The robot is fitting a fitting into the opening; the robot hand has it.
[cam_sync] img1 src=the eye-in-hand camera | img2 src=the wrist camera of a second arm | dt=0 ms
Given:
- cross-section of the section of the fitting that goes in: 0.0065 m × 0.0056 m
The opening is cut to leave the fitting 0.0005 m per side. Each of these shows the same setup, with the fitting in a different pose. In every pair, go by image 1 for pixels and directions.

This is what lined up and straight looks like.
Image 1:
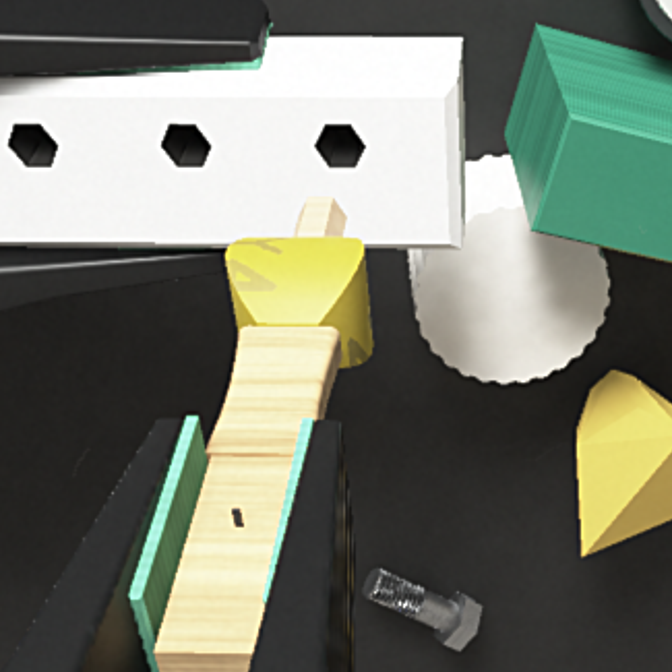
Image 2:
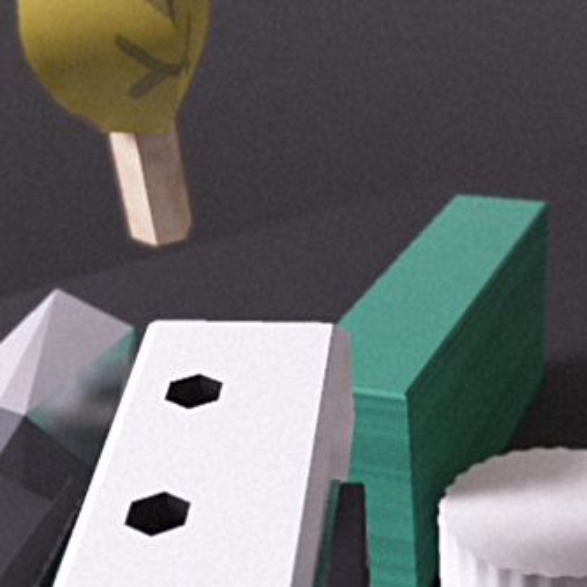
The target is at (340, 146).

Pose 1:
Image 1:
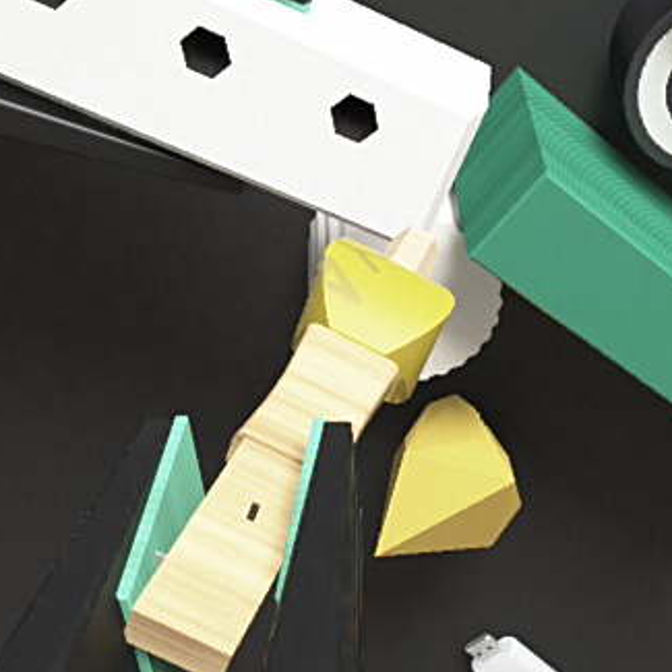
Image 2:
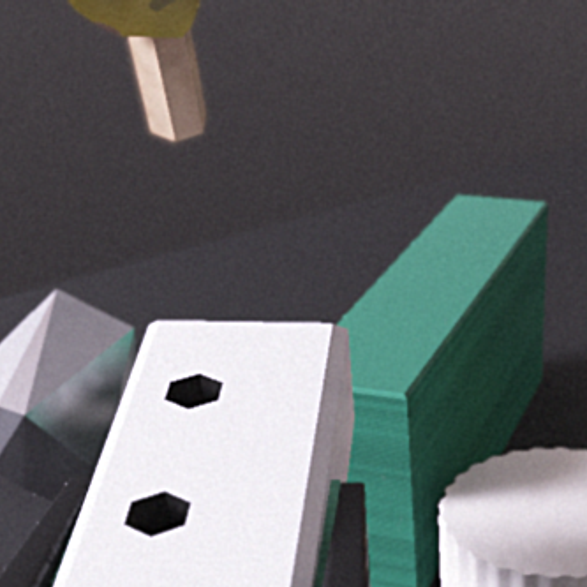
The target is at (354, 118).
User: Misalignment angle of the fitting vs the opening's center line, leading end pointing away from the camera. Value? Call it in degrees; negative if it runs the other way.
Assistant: 2

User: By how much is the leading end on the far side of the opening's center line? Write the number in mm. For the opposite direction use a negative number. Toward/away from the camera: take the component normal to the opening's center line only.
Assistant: 3

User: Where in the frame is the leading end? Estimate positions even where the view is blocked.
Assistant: (416, 247)

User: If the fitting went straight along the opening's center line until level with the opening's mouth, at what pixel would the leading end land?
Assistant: (429, 156)

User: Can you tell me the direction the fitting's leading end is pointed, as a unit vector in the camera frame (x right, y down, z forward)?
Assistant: [0.21, -0.64, 0.74]

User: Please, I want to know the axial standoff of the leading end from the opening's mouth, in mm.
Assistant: 26 mm

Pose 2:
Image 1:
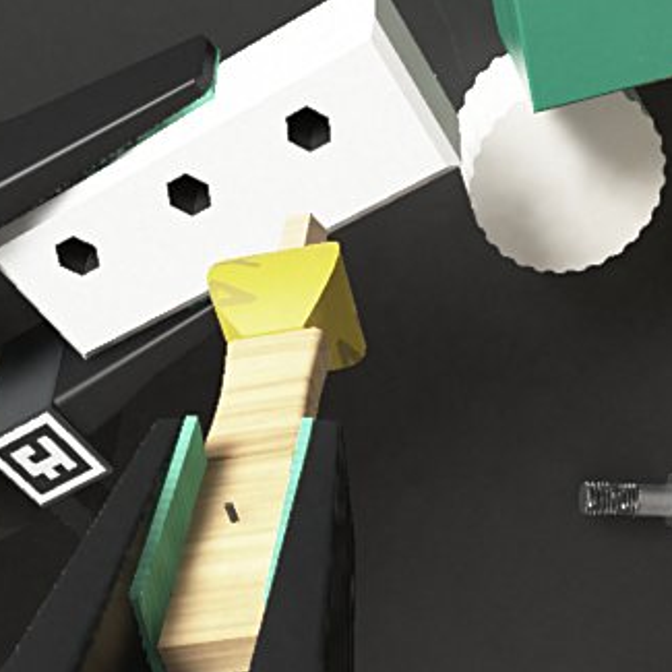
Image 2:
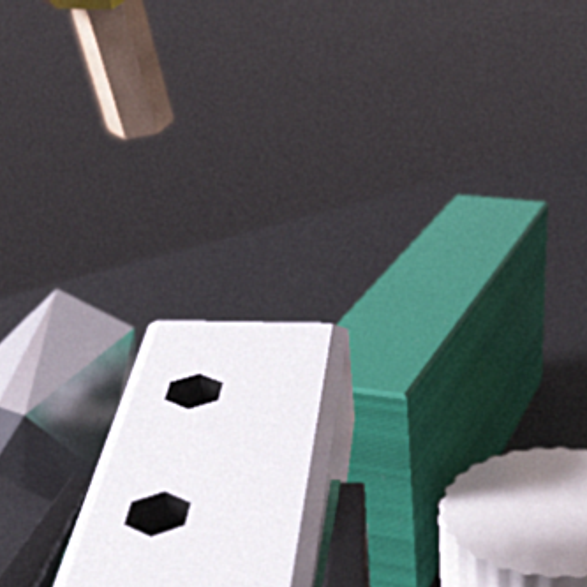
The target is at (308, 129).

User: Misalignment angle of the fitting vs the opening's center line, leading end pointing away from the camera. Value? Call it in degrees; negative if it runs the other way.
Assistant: 5

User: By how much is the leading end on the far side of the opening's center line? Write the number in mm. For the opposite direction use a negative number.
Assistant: -1

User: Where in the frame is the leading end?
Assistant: (304, 233)

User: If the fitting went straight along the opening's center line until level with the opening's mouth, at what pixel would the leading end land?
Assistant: (315, 121)

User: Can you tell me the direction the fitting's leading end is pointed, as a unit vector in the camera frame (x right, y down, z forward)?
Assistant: [-0.02, -0.68, 0.73]

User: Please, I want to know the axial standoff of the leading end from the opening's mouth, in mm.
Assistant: 30 mm
